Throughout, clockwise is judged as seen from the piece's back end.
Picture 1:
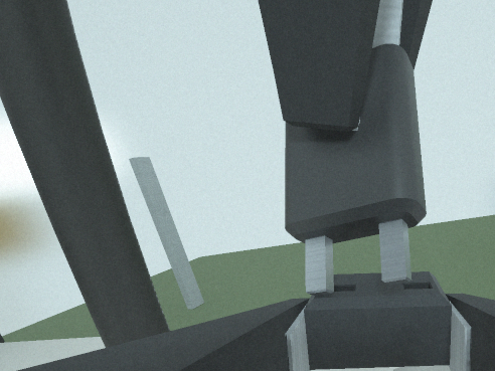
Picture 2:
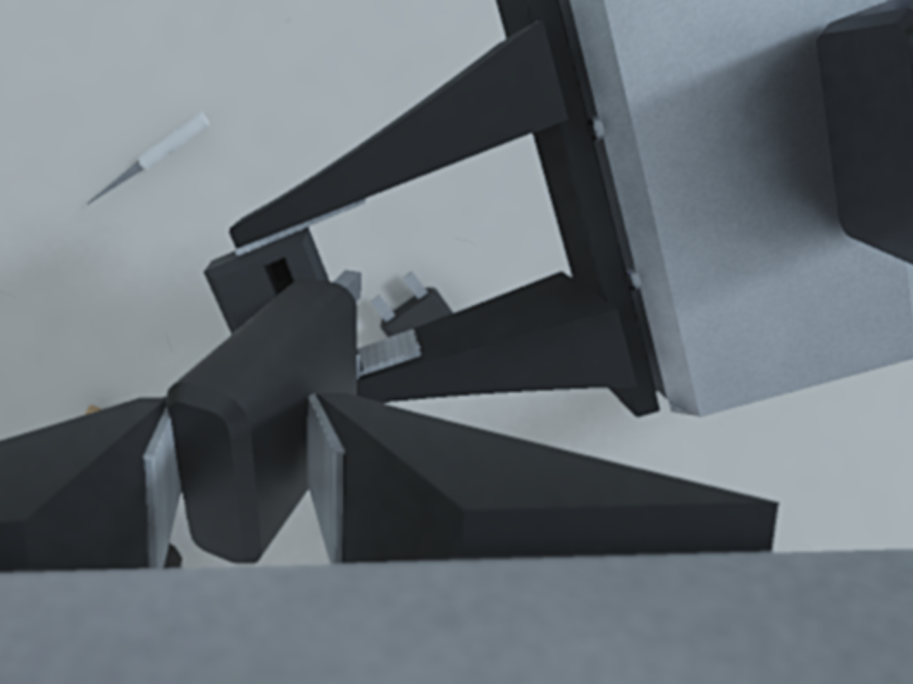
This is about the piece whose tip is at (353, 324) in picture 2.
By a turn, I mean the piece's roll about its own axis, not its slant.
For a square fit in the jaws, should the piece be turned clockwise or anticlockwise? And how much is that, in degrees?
4 deg clockwise

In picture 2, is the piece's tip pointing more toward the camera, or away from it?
away
